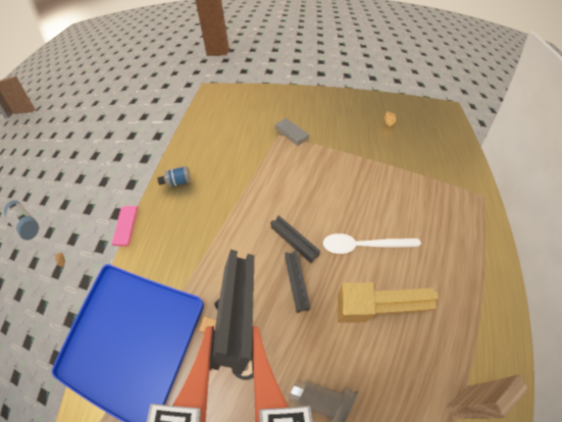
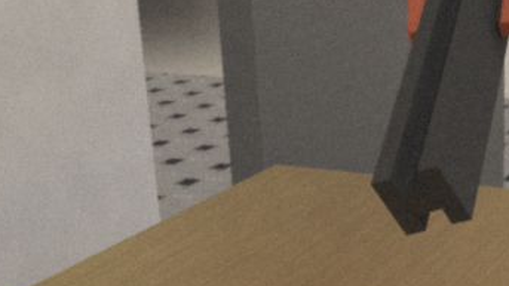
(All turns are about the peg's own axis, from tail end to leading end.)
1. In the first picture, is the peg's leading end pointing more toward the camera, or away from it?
Away

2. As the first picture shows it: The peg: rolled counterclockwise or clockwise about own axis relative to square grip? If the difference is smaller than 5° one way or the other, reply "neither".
Clockwise

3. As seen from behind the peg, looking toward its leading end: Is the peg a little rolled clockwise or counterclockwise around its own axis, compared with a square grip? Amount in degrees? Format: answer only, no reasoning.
Clockwise, 16°

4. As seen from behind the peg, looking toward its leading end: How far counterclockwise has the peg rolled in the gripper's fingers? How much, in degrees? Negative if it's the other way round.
-16
